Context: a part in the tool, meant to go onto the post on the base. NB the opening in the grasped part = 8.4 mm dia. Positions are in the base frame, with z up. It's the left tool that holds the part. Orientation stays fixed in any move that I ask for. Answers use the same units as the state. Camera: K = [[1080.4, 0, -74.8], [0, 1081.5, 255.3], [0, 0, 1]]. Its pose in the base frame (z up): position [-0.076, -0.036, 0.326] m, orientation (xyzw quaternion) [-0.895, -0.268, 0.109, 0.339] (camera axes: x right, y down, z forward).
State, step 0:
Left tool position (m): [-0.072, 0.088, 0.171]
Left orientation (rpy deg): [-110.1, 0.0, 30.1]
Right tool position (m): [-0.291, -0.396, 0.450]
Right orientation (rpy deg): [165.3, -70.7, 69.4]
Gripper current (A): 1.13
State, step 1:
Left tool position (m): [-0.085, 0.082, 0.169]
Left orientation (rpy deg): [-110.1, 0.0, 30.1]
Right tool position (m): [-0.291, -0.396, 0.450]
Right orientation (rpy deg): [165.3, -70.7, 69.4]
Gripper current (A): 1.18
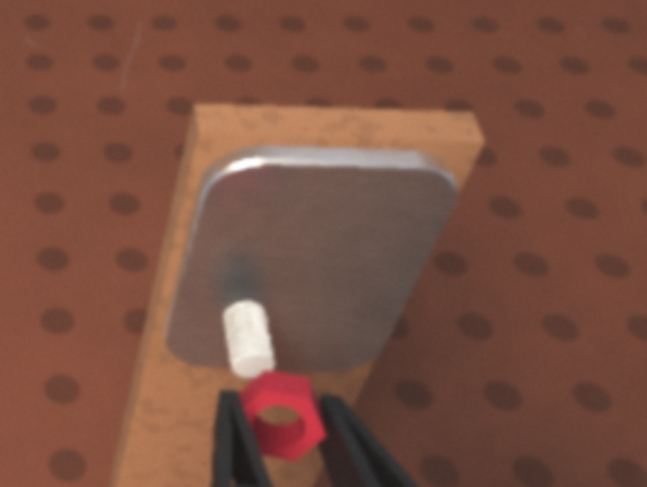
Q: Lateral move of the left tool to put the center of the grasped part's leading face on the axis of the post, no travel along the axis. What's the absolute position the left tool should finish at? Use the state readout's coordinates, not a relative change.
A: [-0.085, 0.082, 0.160]
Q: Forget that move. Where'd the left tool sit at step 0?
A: [-0.072, 0.088, 0.171]
